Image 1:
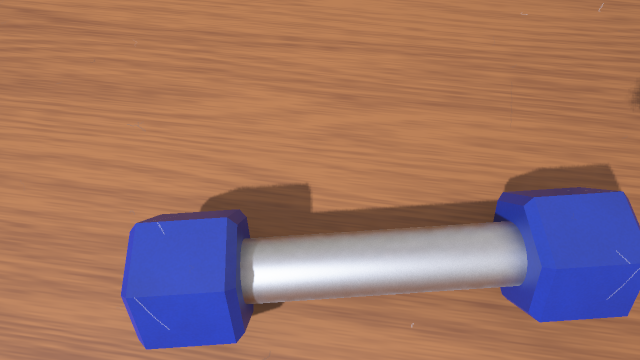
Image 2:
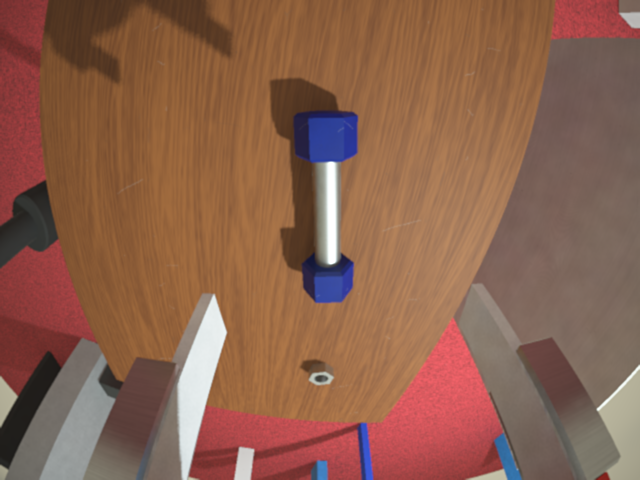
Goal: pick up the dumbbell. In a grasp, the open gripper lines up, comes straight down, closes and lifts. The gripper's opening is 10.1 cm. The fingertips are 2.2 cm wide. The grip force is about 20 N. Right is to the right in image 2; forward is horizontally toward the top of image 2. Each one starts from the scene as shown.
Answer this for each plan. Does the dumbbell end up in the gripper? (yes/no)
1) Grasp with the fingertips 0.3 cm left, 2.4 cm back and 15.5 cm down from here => yes
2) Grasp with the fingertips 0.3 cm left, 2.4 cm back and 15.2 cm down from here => yes
